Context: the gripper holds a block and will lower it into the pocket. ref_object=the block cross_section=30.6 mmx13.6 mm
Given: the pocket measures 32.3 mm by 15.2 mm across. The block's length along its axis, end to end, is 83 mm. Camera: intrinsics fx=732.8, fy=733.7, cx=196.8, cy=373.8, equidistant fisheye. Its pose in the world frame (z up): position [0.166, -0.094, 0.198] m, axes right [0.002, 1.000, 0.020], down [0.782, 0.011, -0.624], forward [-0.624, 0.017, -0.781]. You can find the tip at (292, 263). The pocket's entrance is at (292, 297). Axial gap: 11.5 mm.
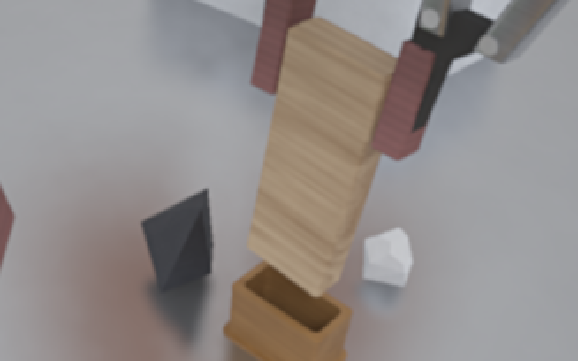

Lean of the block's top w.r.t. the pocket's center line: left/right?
Right
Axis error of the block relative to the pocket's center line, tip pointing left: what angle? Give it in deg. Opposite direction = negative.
4.6
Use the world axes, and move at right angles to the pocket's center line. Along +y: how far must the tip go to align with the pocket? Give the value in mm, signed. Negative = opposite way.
1
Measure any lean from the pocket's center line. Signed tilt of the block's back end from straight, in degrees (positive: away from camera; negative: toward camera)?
-3.4°
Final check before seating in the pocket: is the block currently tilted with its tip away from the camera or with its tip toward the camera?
It is tilted with its tip 3.4° away from the camera.
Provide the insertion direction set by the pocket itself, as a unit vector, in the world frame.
[0.00, 0.00, -1.00]
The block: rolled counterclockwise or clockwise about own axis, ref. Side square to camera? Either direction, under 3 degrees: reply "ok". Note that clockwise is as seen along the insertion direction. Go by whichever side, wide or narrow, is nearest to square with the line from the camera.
Clockwise
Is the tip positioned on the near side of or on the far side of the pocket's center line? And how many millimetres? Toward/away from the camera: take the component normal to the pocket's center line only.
Far side, 4 mm
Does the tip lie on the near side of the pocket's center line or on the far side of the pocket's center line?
Far side
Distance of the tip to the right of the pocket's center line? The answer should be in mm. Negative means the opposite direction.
-2
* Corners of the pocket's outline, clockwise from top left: (241, 285), (269, 263), (343, 310), (316, 335)
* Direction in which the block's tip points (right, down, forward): [-0.09, 0.56, 0.82]
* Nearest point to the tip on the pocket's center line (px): (296, 272)
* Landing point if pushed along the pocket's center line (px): (288, 288)
